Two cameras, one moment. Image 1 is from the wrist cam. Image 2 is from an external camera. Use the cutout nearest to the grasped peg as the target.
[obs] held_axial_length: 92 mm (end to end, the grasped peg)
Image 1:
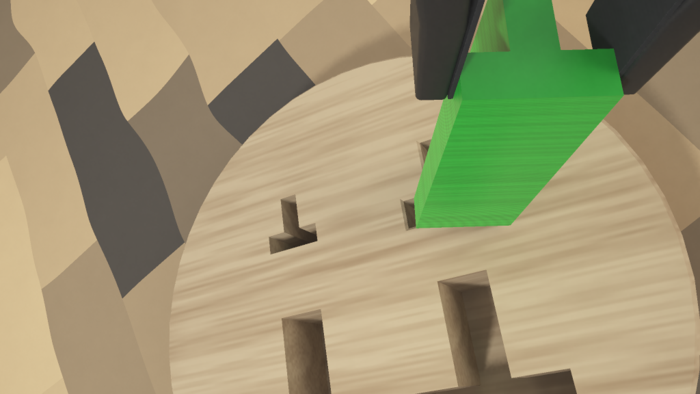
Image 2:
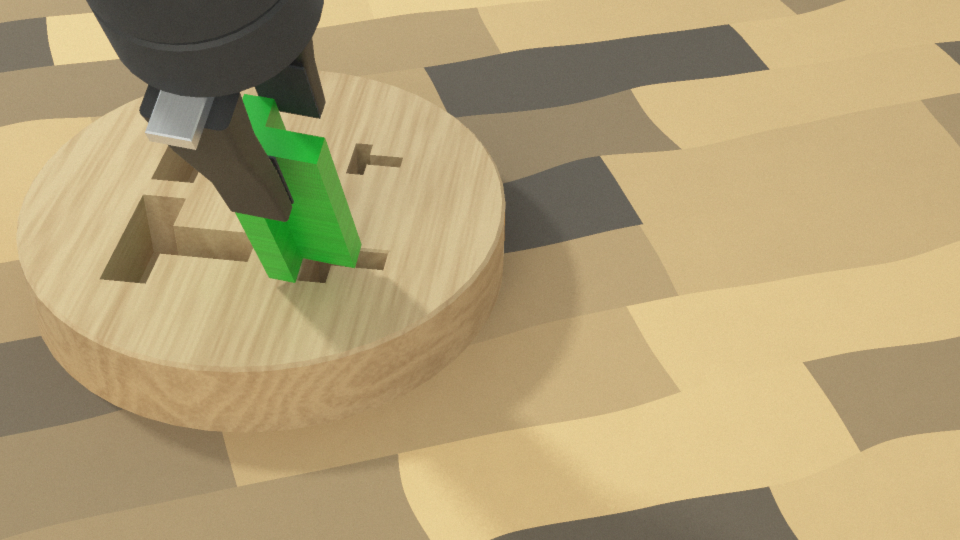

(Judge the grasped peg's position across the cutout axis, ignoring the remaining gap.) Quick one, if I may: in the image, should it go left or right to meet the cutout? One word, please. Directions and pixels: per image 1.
left
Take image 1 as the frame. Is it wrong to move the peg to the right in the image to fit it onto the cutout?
Yes
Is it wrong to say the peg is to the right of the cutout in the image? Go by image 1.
No
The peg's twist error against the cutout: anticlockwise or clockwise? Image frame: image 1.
The twist error is clockwise.
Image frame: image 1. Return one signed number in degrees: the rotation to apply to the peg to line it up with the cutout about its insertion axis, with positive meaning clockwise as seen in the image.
-7
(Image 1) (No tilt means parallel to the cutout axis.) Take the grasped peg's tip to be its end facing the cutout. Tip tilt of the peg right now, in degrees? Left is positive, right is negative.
+26°
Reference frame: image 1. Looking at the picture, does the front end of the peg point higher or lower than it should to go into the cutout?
lower
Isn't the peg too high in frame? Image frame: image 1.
No
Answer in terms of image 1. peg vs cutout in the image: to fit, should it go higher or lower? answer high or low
high
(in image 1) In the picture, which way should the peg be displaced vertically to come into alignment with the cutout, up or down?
Up
